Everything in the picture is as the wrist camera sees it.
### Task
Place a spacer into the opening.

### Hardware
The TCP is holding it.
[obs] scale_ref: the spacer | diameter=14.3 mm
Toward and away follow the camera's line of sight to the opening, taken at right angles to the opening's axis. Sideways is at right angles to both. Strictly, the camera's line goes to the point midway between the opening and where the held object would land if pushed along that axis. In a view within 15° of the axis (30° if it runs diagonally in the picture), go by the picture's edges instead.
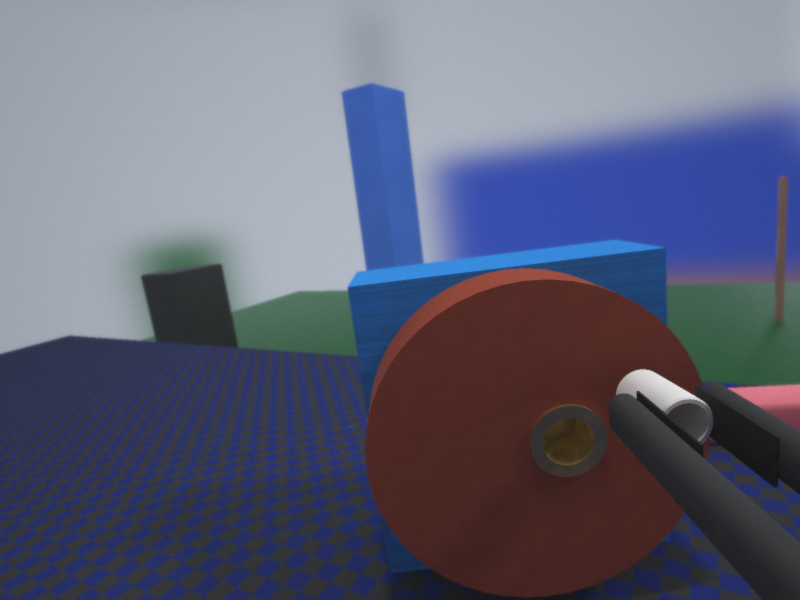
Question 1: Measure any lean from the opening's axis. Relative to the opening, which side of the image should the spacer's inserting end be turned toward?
Right

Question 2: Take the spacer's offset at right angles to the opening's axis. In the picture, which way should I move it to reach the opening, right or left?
left

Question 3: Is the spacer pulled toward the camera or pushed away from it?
pulled
